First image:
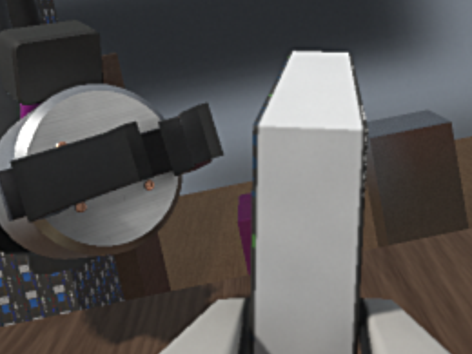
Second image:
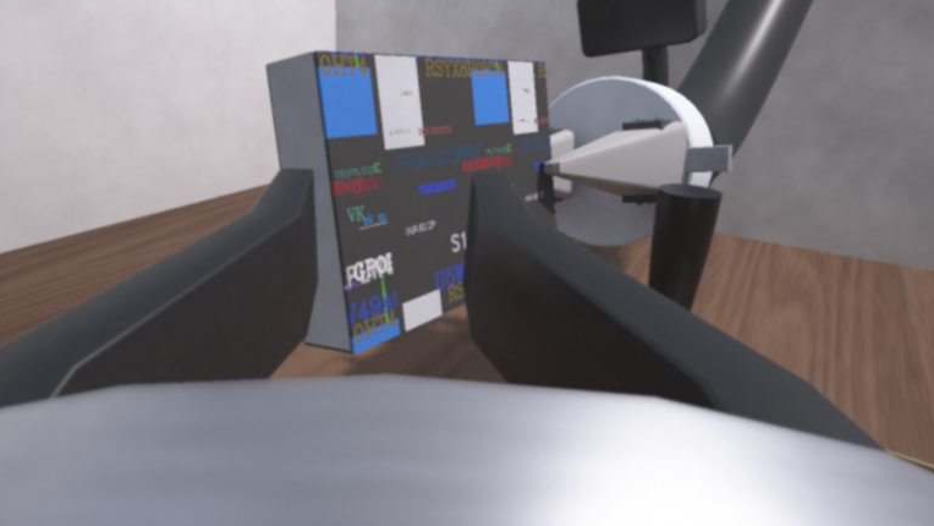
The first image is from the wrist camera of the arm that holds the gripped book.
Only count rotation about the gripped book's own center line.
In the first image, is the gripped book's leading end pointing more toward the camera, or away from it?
away

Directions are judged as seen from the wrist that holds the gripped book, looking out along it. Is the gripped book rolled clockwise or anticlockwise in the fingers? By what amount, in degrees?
clockwise, 2°

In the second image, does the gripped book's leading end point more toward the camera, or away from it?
toward
